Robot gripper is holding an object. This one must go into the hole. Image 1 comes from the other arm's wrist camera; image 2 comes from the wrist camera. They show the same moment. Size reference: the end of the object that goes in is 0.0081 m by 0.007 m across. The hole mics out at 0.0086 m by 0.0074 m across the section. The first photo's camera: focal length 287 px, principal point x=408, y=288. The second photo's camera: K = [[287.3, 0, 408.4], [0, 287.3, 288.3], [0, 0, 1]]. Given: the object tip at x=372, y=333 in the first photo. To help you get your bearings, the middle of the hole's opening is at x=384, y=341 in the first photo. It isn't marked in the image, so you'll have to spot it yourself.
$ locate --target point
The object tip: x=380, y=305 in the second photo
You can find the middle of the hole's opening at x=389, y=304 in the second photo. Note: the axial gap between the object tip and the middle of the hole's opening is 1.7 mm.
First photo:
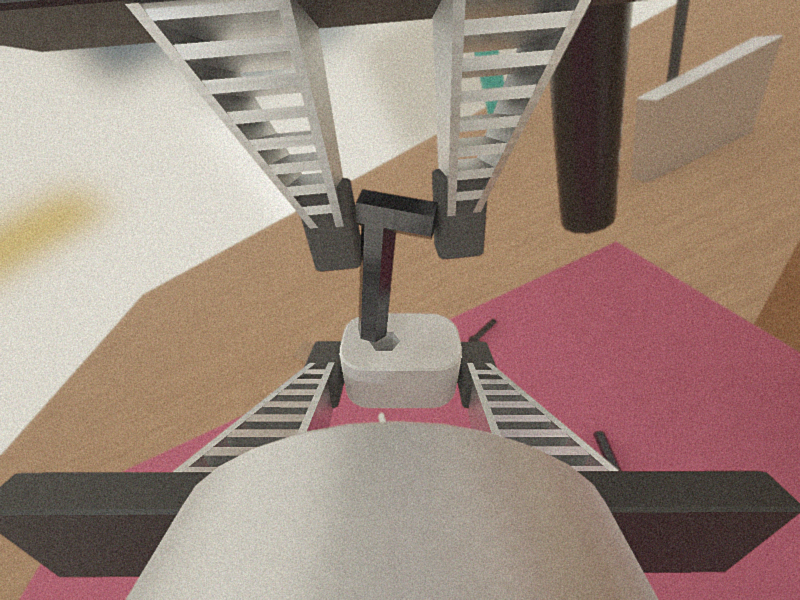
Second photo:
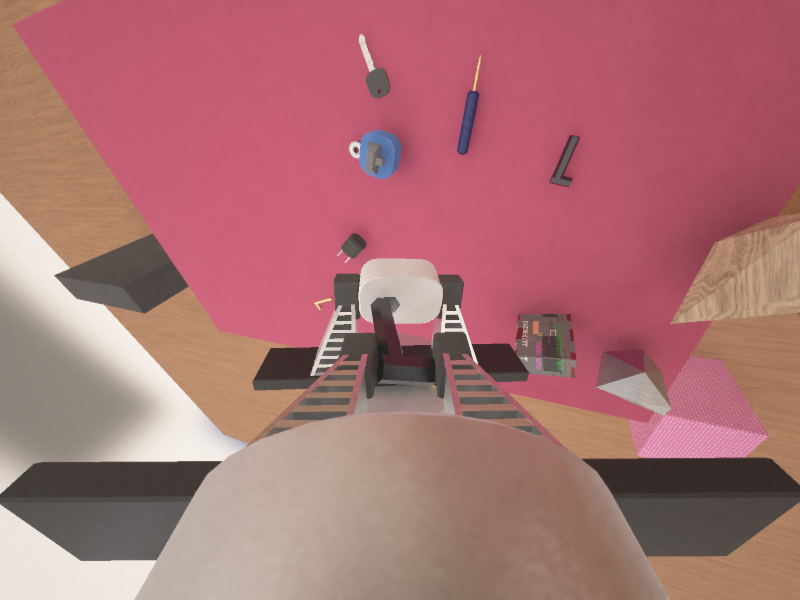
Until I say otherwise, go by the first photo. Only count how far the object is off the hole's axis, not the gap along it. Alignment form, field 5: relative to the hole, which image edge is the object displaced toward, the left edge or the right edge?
Left edge
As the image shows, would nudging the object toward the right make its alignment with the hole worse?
No
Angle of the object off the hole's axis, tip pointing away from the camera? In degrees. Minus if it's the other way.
-2
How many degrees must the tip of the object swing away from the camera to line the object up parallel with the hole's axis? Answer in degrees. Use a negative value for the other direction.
+2
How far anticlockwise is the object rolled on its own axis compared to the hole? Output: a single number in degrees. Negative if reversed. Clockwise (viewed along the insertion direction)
-13
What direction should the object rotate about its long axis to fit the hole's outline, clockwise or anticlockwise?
anticlockwise
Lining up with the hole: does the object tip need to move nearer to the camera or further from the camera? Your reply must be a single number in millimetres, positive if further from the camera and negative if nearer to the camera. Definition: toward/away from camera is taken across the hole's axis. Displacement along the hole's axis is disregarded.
-1.5
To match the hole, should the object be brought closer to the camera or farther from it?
Closer
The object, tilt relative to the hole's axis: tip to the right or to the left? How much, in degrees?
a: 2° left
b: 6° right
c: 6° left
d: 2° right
c
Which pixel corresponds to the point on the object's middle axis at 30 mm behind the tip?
x=378, y=229
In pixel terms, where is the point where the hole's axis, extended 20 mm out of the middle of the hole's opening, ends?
x=381, y=279
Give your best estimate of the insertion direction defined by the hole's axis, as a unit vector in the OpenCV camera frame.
[-0.01, 0.83, 0.56]
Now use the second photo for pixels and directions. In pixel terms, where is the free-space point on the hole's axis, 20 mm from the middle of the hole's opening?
x=391, y=339
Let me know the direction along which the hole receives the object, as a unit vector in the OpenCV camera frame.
[-0.09, -0.52, 0.85]
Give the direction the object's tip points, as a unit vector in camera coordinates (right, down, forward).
[-0.19, -0.49, 0.85]
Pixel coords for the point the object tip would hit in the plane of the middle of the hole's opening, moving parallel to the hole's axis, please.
x=380, y=302
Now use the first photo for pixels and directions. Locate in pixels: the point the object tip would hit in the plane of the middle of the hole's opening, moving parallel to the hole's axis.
x=372, y=338
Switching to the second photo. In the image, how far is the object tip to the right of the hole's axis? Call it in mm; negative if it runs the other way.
-3.4
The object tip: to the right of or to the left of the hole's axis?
left
